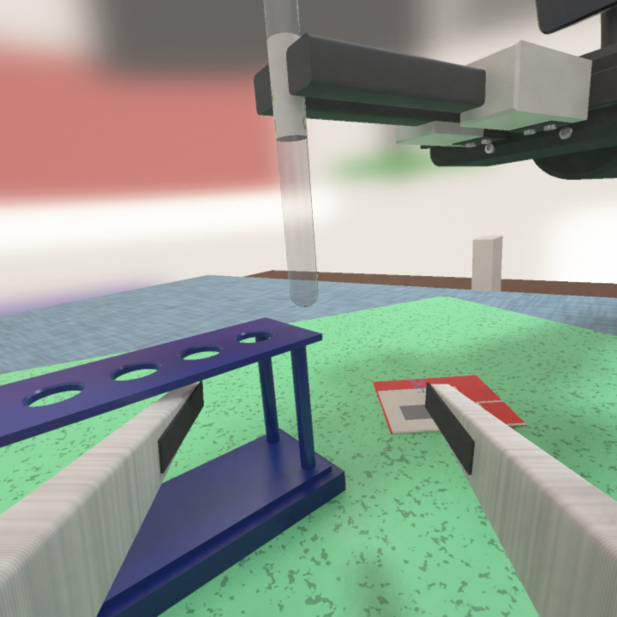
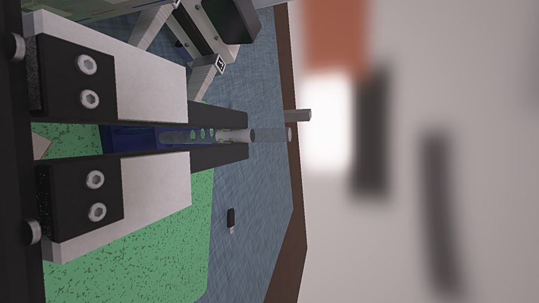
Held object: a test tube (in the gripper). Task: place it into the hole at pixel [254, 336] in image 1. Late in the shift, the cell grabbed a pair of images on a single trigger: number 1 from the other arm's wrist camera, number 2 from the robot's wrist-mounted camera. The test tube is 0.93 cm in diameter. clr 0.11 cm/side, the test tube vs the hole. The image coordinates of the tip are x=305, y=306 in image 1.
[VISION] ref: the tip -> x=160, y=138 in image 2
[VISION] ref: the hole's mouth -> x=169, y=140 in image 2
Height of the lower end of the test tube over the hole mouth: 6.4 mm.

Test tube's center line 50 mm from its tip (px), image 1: x=291, y=141
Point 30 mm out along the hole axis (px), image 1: x=243, y=238
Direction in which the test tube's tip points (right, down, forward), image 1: [0.08, 0.97, 0.23]
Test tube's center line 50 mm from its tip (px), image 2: x=217, y=136
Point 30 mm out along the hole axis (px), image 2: x=200, y=140
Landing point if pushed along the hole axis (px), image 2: x=153, y=138
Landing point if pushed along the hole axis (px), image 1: x=306, y=325
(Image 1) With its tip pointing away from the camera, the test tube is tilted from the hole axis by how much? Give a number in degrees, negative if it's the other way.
0
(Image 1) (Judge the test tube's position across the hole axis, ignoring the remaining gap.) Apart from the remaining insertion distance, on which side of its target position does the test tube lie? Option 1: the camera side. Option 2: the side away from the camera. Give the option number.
2
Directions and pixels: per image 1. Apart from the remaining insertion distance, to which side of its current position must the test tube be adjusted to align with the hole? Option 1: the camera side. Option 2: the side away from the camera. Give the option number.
1
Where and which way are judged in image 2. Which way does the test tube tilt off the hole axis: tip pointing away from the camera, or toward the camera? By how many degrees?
0°
